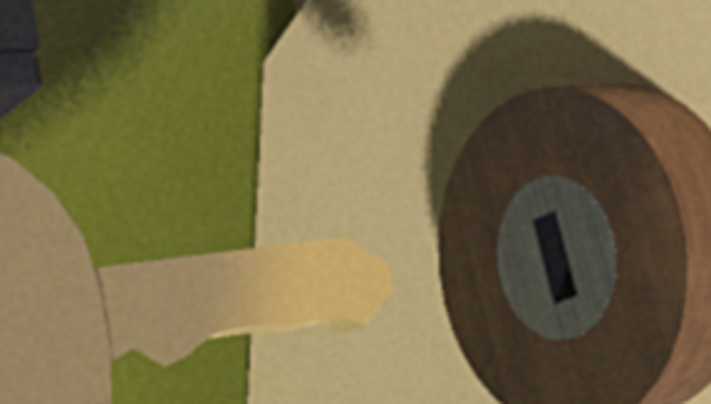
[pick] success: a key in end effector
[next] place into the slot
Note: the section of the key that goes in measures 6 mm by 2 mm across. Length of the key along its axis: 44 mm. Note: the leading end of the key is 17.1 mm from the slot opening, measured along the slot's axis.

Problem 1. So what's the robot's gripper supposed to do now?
It's lined up and straight, so guide it straight in.
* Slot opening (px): [555, 257]
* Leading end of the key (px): [380, 281]
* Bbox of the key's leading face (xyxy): [367, 263, 393, 298]
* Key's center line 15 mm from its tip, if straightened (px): [188, 310]
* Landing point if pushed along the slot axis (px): [554, 254]
